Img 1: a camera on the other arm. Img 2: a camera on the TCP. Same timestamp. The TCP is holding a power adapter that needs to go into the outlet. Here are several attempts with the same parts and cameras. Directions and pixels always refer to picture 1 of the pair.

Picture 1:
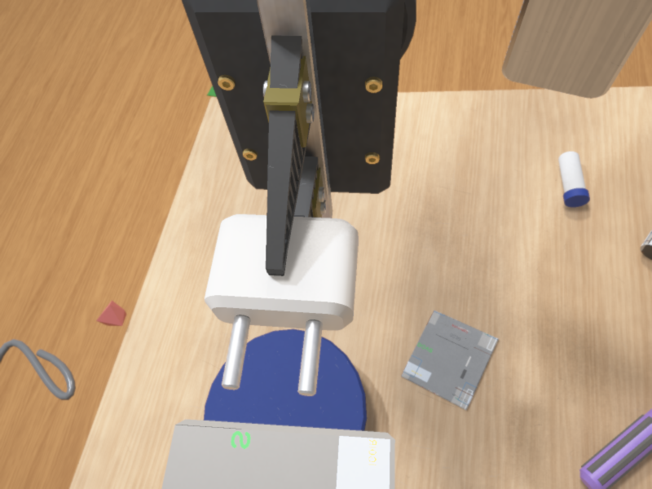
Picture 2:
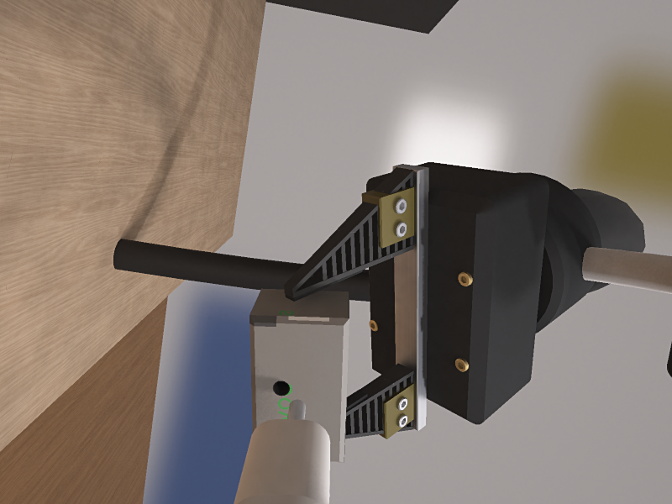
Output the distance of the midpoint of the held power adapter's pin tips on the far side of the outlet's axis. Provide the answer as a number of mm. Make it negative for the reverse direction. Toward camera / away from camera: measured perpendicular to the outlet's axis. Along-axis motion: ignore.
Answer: -6

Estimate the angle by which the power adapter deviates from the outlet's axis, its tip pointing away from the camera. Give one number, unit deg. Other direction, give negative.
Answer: 1
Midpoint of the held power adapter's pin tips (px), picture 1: [268, 391]
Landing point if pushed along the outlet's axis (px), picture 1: [262, 431]

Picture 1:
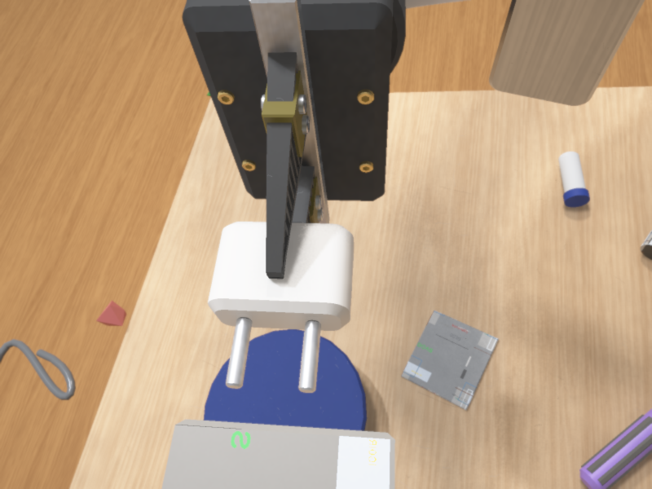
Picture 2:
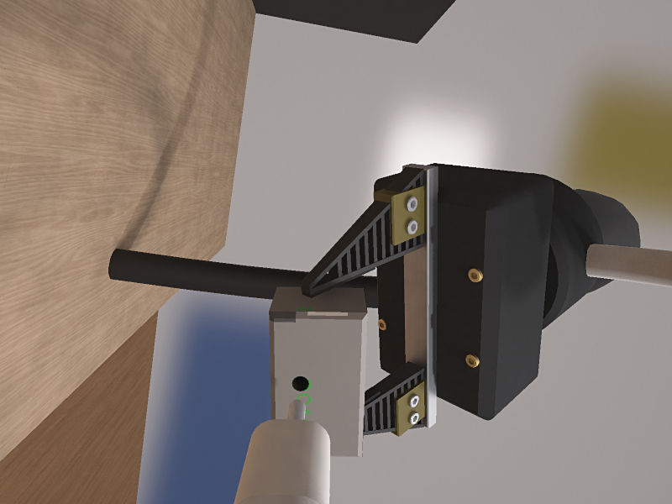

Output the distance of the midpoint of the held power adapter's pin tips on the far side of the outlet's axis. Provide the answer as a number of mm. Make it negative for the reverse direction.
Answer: 0

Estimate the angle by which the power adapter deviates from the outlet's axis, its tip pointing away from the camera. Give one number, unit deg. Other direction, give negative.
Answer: 0
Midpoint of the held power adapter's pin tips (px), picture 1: [270, 389]
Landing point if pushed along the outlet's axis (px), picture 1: [264, 435]

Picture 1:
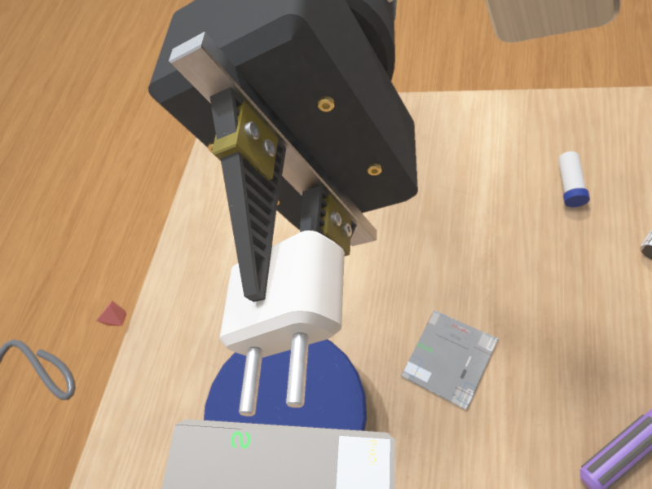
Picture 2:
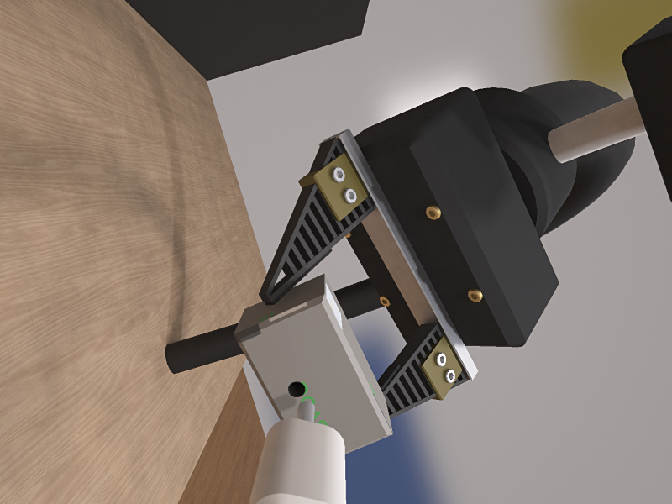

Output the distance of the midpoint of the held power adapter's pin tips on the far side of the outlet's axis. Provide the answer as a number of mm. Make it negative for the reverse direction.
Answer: 4

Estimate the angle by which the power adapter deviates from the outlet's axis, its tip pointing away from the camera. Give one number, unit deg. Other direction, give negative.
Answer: -2
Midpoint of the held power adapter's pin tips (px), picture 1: [269, 410]
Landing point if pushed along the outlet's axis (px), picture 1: [266, 437]

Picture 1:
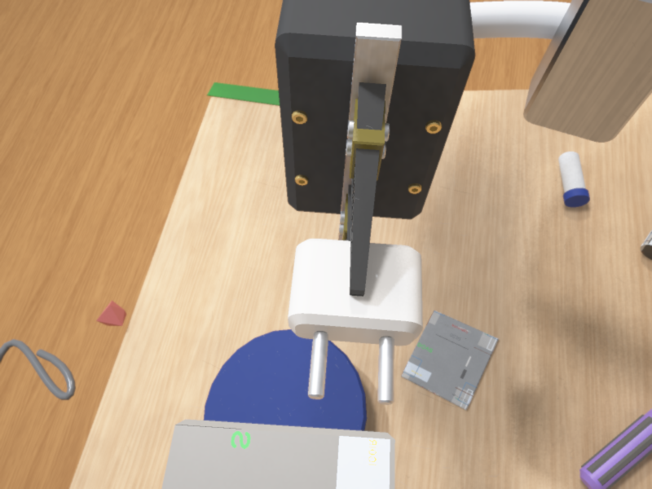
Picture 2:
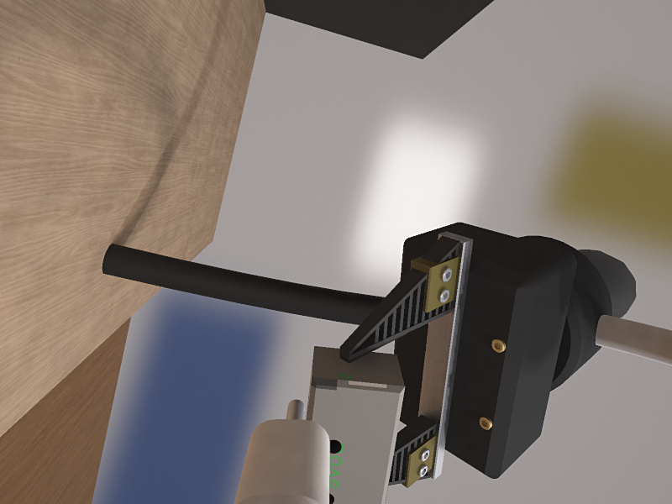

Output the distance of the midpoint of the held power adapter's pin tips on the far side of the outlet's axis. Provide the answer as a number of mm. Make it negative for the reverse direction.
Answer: 9

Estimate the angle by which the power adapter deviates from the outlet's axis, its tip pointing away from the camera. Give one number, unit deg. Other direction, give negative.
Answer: 0
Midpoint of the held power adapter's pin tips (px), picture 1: [350, 400]
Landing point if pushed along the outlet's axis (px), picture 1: [348, 447]

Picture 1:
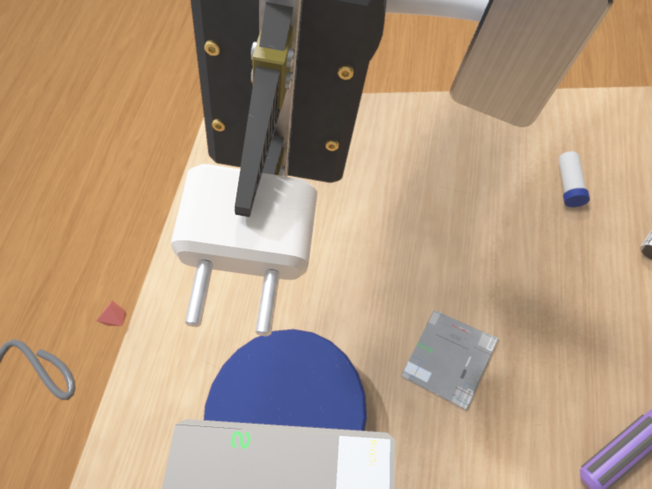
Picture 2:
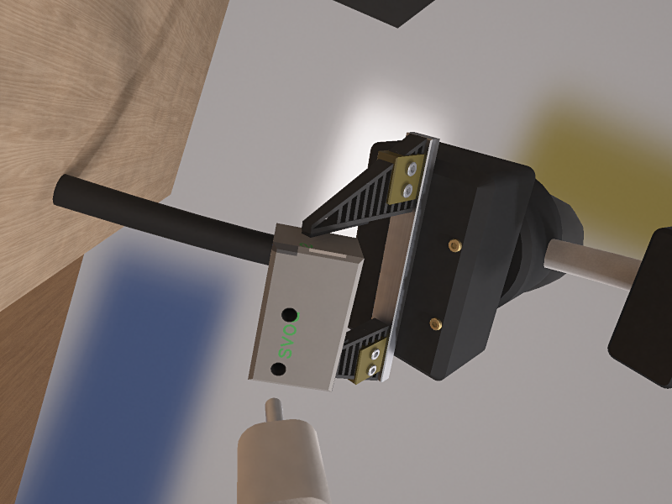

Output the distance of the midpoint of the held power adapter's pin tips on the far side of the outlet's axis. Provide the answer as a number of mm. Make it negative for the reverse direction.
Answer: 2

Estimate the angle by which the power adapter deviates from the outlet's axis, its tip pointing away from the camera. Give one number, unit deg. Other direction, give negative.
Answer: 7
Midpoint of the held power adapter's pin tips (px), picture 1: [227, 330]
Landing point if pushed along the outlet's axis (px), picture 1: [210, 431]
